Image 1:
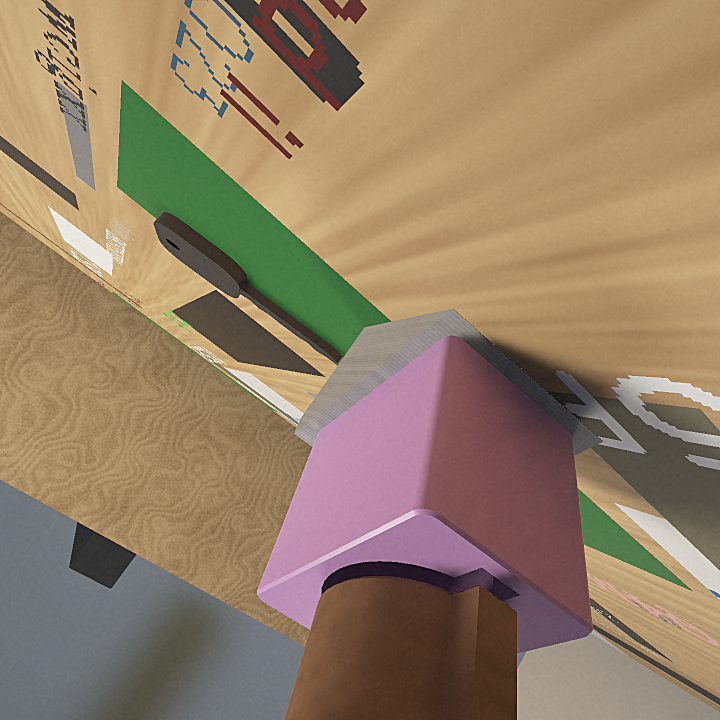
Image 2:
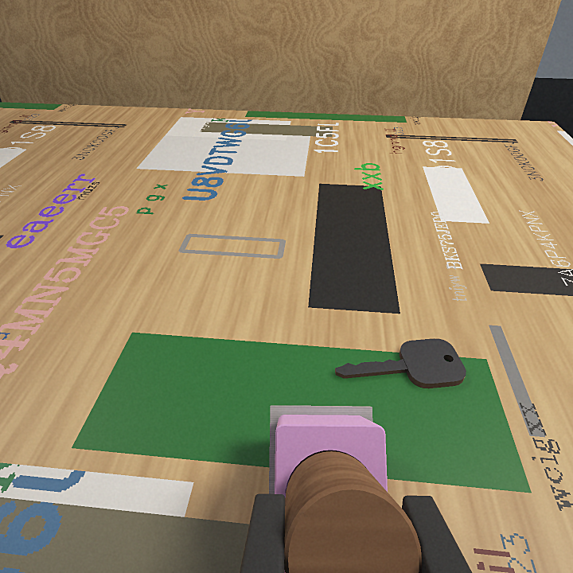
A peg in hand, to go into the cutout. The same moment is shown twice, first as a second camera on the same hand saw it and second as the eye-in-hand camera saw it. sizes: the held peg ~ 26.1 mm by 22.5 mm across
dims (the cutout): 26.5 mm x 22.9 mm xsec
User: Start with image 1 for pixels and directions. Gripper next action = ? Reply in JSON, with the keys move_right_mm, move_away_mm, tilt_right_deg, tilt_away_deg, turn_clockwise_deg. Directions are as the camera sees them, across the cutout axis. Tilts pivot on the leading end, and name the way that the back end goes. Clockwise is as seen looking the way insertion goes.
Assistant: {"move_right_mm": 0.1, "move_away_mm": -0.1, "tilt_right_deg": 0, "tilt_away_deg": 0, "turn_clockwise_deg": 0}
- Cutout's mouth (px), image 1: (408, 613)
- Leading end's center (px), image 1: (406, 623)
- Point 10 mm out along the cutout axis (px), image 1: (395, 700)
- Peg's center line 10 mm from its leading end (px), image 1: (392, 712)
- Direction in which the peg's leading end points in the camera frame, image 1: [0.22, -0.61, 0.76]
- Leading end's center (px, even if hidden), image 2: (331, 500)
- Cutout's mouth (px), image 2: (331, 499)
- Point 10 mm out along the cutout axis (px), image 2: (335, 511)
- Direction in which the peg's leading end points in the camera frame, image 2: [0.00, 0.21, 0.98]
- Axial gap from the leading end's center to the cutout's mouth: 0.1 cm
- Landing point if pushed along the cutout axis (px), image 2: (331, 498)
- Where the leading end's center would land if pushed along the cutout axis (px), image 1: (407, 613)

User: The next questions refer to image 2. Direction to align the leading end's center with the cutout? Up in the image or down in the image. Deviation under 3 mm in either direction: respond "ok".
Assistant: ok
